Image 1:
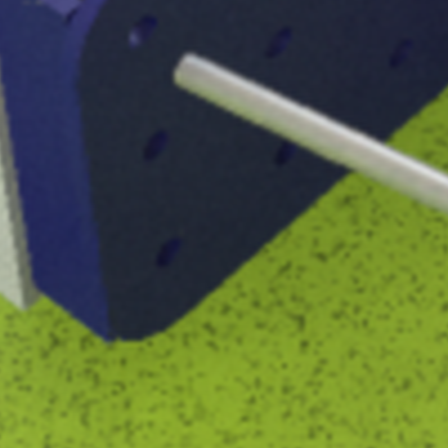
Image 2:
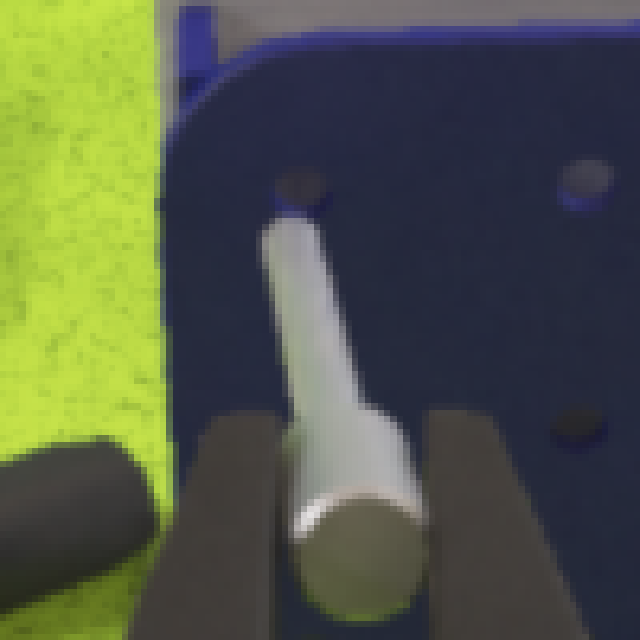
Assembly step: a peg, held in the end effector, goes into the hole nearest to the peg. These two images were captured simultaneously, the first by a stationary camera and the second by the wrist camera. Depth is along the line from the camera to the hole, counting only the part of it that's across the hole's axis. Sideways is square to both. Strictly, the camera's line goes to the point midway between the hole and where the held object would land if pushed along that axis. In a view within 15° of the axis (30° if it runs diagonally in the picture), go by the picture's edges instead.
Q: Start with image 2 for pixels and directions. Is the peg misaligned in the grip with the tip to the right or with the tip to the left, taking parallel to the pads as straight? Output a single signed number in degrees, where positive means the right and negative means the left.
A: -5
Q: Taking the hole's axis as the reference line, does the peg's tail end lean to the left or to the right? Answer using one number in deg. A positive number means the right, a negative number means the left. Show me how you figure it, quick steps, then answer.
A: Tip at x=290, y=242
50 mm back along its center line: x=347, y=486
If it were straight, that would be at x=306, y=629
The difference has a component of 46.7 px to the right
At about 17.07 px/mm, that's 46.7 / 17.07 = 2.7 mm
Its tail end leans asin(2.7 / 50) = 3° that way, so its tip points to the left
=> +3
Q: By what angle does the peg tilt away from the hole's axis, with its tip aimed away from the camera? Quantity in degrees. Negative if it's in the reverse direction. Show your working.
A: If it were straight, the peg would be seen about 27° from end-on
It's seen about 17° from end-on
Its tail end leans 27 - 17 = 10° nearer to the camera, so its tip points further from the camera
=> +10
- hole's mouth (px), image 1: x=142, y=30
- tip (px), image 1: x=187, y=70
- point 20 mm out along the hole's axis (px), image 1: x=261, y=114
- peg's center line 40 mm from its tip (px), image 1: x=440, y=191
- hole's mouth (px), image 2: x=302, y=194
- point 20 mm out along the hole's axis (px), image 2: x=308, y=317
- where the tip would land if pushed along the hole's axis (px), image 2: x=288, y=192
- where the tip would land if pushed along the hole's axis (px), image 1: x=136, y=34
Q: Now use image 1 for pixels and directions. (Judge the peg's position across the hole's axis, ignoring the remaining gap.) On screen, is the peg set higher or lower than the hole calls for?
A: lower
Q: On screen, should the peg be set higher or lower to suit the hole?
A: higher
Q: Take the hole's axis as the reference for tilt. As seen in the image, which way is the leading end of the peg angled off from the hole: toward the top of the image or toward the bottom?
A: bottom
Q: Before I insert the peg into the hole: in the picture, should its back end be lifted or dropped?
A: Dropped
